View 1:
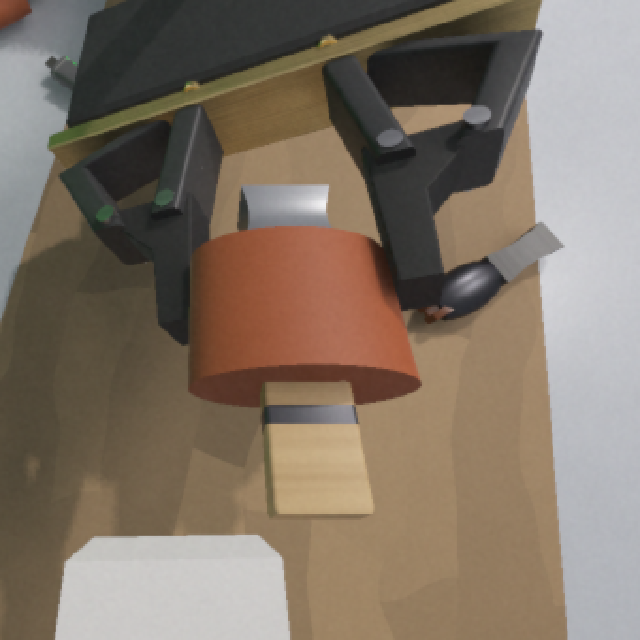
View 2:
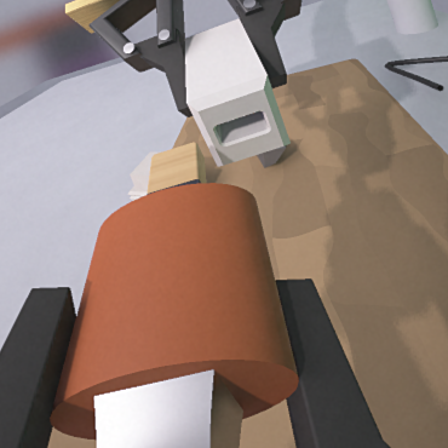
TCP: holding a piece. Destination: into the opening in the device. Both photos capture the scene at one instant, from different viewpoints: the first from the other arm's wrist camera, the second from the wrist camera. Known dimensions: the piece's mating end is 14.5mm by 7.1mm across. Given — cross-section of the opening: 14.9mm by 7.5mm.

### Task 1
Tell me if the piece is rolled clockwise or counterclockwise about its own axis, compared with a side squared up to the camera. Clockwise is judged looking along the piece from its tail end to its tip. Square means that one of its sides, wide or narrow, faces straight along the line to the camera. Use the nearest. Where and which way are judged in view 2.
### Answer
counterclockwise

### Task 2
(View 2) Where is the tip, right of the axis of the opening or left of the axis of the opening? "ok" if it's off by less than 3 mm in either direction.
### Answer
left

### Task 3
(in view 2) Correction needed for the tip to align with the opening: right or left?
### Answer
right

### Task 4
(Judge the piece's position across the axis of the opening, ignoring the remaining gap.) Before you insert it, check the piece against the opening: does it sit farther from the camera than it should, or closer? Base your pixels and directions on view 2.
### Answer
Farther

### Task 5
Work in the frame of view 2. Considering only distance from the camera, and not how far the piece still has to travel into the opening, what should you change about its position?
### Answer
Move it closer to the camera

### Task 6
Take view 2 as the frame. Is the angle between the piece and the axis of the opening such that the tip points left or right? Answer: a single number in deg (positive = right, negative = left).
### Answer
0.7

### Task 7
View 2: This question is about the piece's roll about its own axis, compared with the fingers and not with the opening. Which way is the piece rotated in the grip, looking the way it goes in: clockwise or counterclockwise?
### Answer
counterclockwise

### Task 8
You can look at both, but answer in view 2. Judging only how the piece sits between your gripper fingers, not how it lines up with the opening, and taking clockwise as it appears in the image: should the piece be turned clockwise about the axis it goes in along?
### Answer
Yes

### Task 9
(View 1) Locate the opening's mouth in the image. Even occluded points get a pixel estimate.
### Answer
(179,541)

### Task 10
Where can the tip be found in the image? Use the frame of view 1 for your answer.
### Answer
(319,516)

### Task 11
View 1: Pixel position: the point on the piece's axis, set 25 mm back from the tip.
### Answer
(299,355)

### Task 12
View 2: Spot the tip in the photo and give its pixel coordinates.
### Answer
(178,156)

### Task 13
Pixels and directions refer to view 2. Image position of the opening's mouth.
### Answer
(242,129)

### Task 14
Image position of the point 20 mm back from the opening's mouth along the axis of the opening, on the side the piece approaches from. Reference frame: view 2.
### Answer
(258,190)

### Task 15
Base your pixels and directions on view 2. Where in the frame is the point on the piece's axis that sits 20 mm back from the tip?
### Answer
(176,226)

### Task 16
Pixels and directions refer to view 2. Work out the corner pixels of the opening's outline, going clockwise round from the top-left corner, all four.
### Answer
(214,127), (262,111), (269,130), (222,145)

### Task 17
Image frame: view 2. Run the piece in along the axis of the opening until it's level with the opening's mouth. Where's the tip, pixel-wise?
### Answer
(178,148)

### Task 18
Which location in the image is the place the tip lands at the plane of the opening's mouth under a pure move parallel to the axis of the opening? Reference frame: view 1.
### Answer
(322,538)
